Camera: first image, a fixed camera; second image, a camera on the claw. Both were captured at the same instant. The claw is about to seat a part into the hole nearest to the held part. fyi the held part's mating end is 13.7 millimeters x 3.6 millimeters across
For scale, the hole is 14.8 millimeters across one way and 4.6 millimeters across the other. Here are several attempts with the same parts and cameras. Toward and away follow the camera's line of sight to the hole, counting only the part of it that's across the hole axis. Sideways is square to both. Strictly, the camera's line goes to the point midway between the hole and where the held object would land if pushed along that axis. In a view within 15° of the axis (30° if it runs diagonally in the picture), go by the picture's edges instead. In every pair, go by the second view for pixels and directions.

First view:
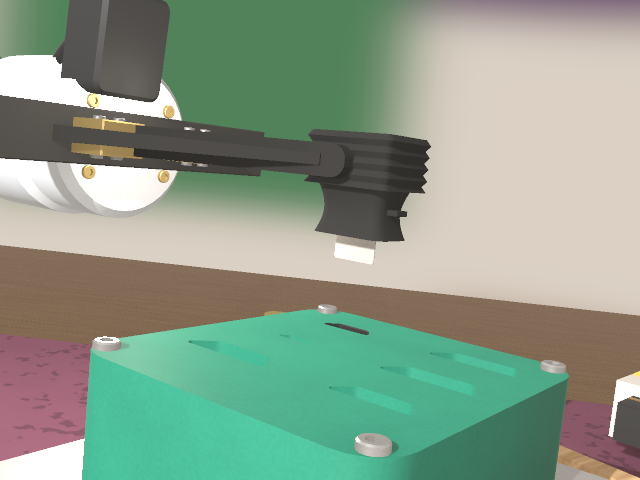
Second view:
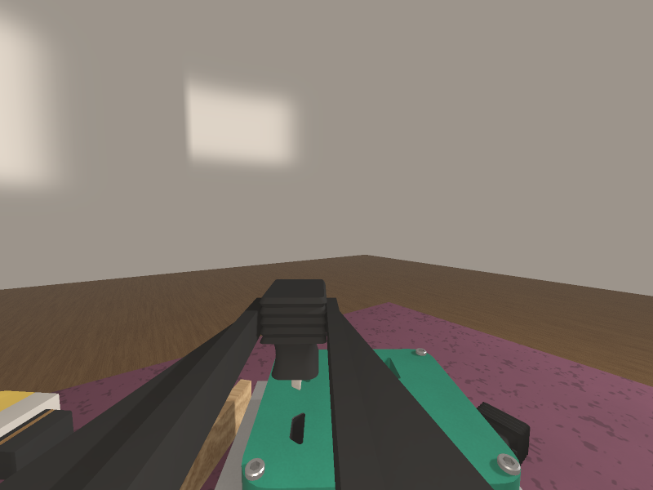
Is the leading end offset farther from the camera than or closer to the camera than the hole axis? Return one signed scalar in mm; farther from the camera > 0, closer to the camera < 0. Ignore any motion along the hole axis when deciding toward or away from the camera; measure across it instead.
0.0

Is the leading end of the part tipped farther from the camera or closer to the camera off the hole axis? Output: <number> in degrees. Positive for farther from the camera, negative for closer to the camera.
0

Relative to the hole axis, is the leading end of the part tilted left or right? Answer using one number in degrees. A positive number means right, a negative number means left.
0

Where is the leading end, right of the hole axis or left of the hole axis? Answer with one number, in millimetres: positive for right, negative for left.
0.0

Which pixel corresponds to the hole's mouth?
[297, 427]

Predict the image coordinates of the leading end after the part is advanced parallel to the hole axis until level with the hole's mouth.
[297, 427]

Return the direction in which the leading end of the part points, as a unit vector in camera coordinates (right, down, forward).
[0.00, 1.00, 0.09]

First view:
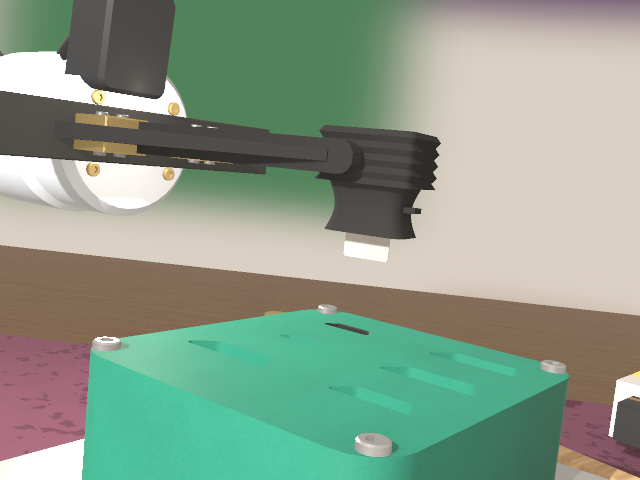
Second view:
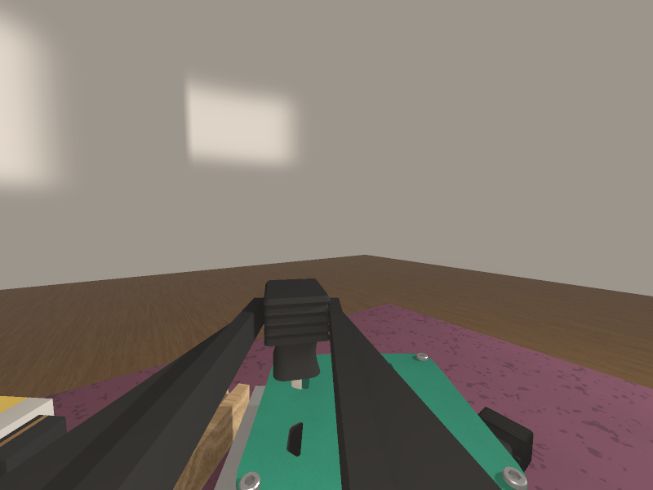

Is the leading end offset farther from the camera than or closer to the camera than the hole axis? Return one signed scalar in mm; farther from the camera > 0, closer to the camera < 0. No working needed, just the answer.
3.5

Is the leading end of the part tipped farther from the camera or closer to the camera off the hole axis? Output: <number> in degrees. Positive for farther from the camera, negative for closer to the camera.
0

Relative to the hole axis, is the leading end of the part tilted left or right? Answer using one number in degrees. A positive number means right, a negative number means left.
0

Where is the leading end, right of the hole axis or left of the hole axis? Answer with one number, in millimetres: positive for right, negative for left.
0.2

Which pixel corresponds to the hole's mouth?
[294, 437]

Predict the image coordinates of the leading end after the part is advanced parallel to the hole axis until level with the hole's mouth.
[295, 430]

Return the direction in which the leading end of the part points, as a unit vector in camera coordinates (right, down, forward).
[0.00, 1.00, 0.09]

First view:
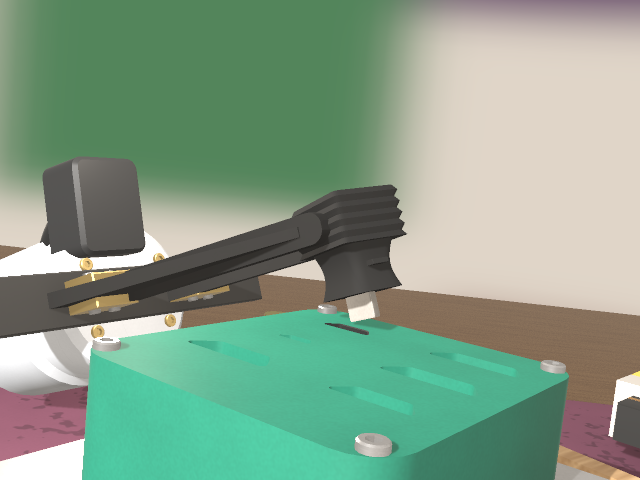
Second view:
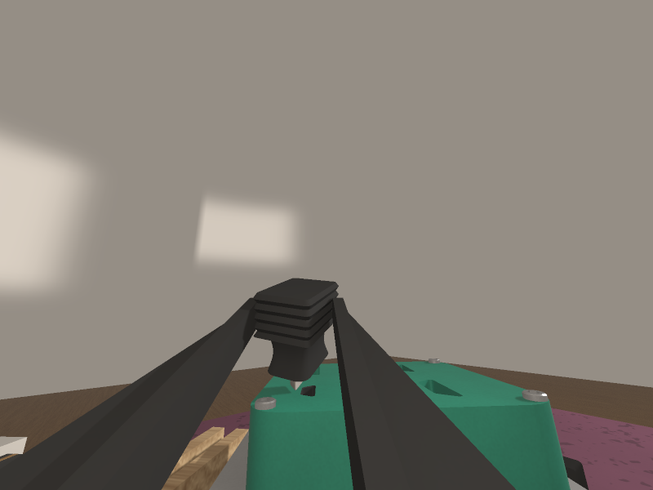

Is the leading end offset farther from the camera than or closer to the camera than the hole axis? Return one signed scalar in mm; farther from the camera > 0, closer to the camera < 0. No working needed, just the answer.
3.8

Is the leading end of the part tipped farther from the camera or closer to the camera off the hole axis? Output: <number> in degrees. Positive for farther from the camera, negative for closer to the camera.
22

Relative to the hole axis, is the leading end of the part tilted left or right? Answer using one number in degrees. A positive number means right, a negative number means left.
0

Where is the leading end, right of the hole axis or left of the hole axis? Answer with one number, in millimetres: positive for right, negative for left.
-3.1

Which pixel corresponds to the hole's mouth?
[308, 390]

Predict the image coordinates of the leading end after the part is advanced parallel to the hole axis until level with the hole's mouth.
[299, 388]

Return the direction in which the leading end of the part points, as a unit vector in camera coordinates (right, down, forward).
[0.00, 1.00, 0.09]

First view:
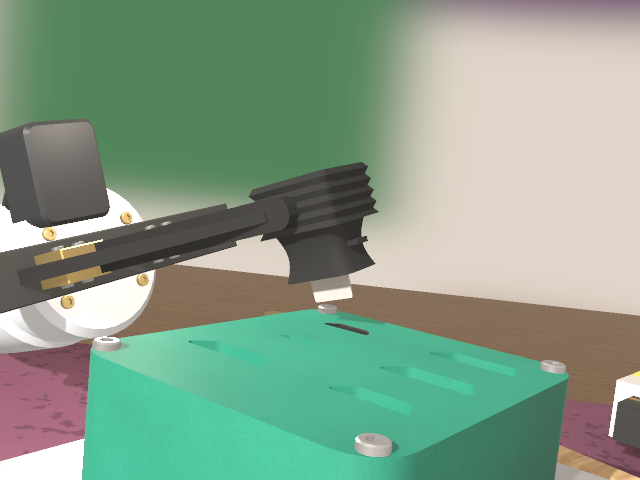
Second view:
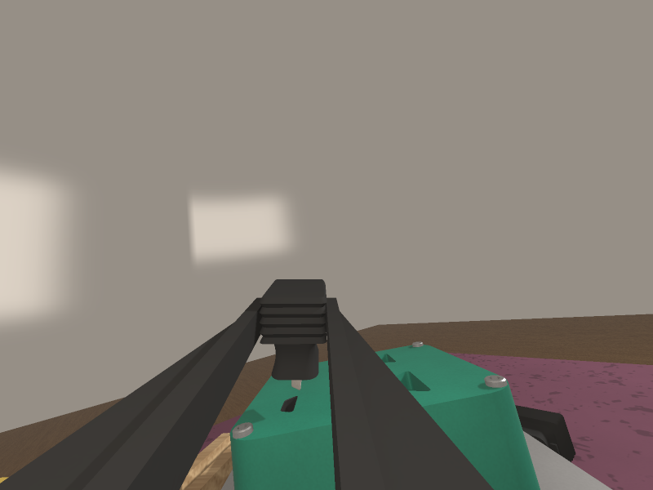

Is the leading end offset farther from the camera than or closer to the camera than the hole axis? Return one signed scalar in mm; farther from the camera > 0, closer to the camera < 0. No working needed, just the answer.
-2.7

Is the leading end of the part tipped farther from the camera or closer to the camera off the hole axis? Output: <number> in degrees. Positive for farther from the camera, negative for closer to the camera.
19

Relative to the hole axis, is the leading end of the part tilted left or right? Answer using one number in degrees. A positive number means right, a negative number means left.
-7

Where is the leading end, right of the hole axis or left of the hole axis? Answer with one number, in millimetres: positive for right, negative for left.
4.3

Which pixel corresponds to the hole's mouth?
[289, 404]

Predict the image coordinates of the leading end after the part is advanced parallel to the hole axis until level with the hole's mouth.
[300, 404]

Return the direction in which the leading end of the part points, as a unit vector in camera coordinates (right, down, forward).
[0.00, 1.00, 0.09]

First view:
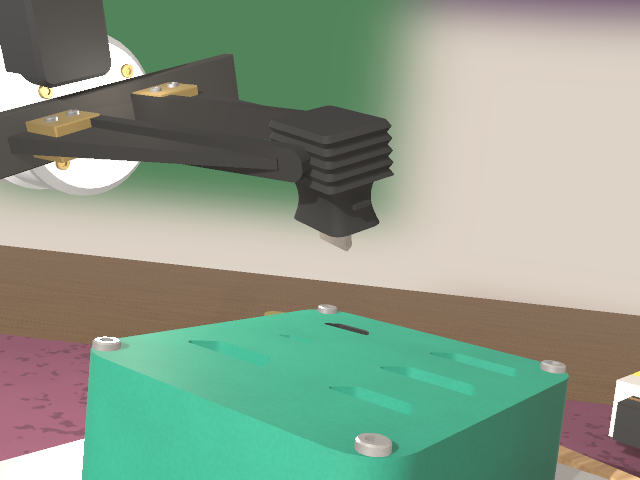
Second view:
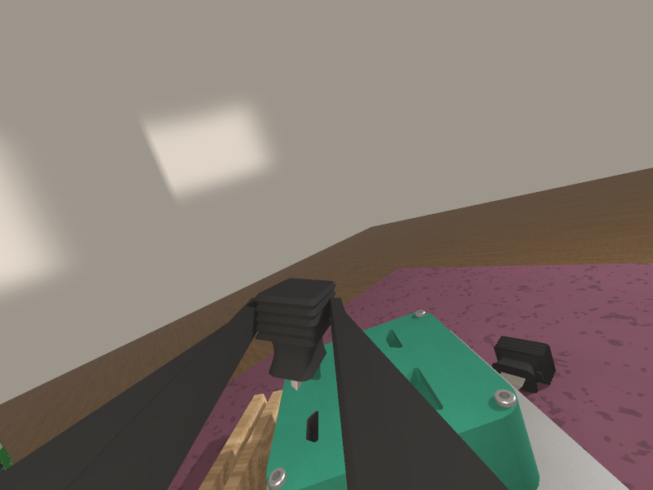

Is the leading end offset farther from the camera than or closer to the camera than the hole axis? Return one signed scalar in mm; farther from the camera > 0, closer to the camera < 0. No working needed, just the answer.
-5.3

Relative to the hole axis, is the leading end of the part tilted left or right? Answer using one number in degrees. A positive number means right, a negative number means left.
-20

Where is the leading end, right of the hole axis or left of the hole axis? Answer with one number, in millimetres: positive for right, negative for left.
2.5

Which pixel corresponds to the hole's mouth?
[312, 426]

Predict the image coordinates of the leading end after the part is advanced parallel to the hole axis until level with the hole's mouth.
[321, 432]

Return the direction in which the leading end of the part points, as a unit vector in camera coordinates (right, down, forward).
[0.00, 1.00, 0.09]

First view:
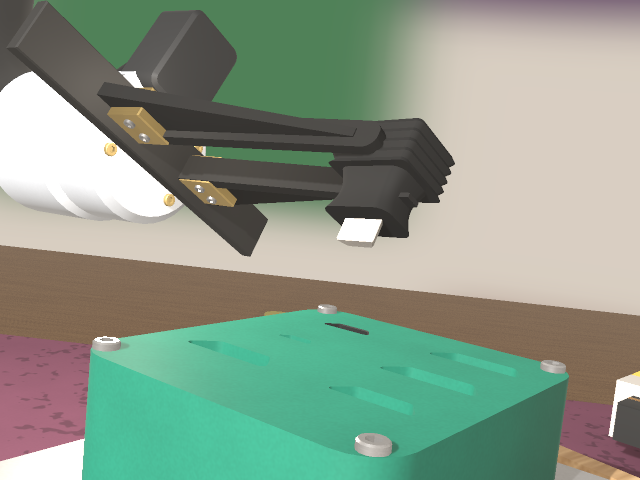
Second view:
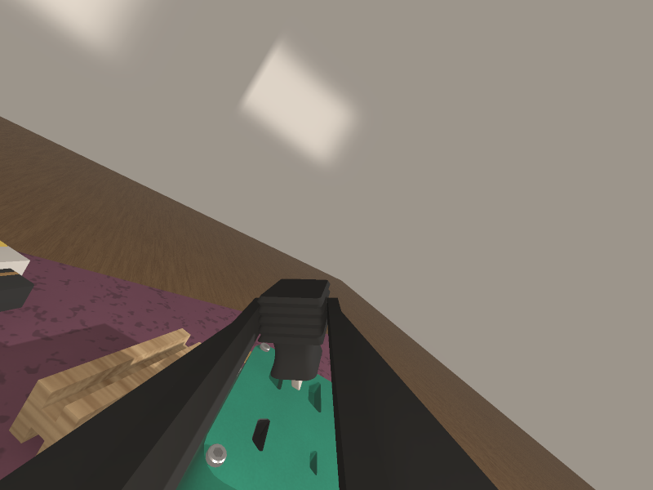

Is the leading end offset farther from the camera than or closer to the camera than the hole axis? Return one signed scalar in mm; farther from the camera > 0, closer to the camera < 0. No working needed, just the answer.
1.1

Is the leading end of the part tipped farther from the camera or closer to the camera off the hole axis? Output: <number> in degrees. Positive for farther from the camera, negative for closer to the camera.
10

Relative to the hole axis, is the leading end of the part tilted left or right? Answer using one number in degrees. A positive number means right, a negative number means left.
30

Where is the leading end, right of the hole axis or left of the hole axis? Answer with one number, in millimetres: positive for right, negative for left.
1.5

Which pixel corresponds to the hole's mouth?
[260, 431]

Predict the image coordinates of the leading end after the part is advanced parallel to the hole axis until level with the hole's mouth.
[265, 432]

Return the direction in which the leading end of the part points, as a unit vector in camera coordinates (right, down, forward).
[0.00, 1.00, 0.09]
